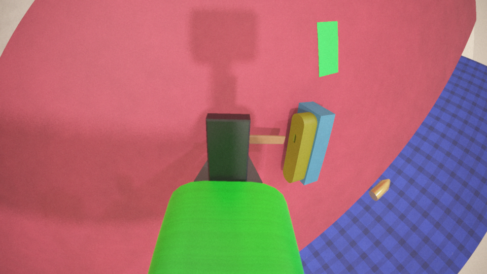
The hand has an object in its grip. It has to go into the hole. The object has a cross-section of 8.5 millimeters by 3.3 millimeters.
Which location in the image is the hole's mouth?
(294, 138)
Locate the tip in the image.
(283, 139)
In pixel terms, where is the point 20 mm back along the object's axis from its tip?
(265, 139)
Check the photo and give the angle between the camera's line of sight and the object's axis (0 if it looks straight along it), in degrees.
52.2
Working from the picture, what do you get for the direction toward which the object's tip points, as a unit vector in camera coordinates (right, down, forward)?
[0.89, 0.02, 0.46]
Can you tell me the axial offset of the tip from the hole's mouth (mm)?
12.1
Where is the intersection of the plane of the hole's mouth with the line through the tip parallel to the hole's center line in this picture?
(293, 137)
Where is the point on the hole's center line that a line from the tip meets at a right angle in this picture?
(284, 140)
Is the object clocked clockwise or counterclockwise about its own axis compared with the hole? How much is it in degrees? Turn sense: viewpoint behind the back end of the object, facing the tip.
Hard to tell from this view: probably between 26.0 degrees clockwise and 21.0 degrees counterclockwise. A closer look or another angle would help.
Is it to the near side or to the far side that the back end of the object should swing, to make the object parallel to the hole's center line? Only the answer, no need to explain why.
Far side
